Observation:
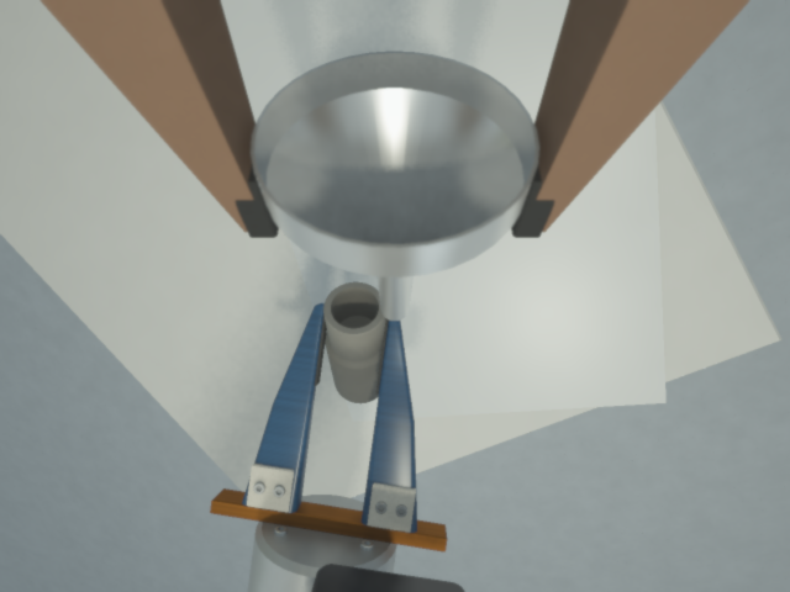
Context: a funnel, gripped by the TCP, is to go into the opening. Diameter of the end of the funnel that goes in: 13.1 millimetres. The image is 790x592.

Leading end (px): (395, 308)
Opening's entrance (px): (354, 307)
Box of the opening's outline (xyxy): [330, 287, 378, 328]
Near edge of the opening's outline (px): (354, 328)
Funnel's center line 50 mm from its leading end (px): (395, 221)
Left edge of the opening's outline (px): (330, 307)
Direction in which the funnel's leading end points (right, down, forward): [0.00, 0.51, 0.86]
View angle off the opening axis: 31°
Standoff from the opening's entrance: 2.2 mm
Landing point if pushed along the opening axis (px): (394, 311)
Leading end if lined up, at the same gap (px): (354, 304)
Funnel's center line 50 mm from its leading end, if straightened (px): (400, 217)
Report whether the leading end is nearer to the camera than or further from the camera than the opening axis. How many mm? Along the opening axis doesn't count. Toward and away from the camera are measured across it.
Nearer, 2.2 mm
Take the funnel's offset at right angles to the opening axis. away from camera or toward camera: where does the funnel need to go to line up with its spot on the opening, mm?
away from camera, 2.2 mm
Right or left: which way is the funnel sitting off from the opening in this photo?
right
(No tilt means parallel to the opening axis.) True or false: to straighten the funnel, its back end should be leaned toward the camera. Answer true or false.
false
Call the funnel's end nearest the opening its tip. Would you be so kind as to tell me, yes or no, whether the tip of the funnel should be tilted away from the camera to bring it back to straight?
No
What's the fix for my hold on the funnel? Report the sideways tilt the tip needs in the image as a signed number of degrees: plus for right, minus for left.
-2°
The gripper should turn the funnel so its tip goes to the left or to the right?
So the tip goes to the left.
